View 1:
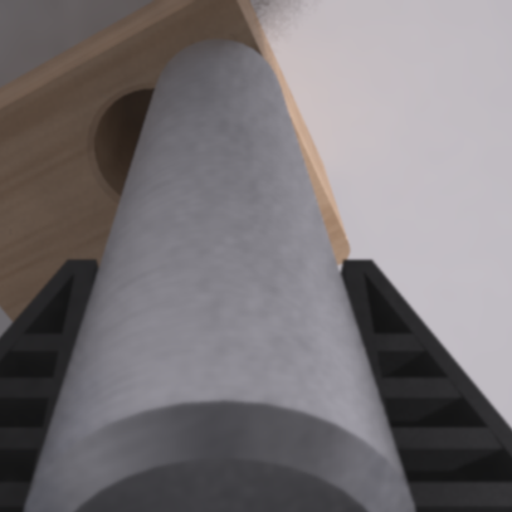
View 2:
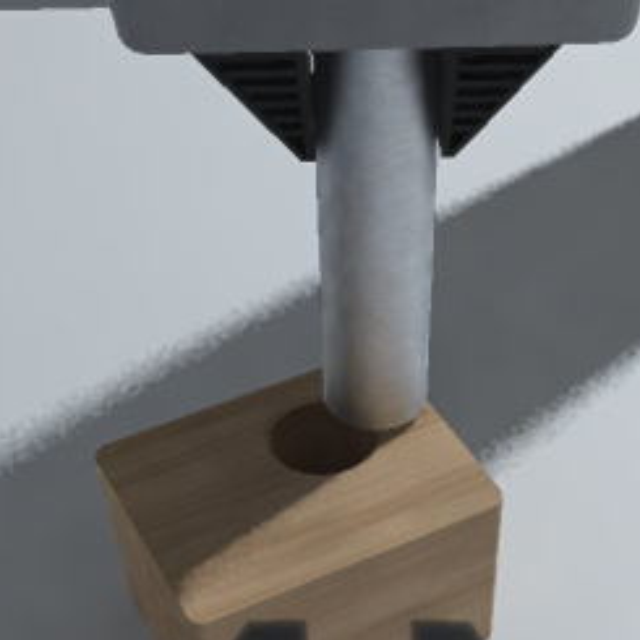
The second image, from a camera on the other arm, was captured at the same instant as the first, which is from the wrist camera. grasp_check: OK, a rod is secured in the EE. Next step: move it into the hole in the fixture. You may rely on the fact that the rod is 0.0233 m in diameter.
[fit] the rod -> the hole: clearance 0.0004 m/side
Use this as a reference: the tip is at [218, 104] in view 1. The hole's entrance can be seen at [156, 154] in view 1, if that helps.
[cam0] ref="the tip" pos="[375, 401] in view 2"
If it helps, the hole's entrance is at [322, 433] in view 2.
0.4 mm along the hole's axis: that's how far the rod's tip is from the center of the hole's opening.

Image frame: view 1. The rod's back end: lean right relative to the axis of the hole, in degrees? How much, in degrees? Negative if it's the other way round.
1
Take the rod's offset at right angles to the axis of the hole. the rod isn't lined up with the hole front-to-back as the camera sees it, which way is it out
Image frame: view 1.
forward, toward the camera
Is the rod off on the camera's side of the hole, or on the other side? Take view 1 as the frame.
the camera's side
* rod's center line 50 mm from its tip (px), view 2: [376, 206]
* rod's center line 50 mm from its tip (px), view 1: [219, 220]
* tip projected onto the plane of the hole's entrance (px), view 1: [218, 103]
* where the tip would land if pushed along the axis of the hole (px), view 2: [375, 403]
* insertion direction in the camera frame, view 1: [0.00, -0.53, 0.85]
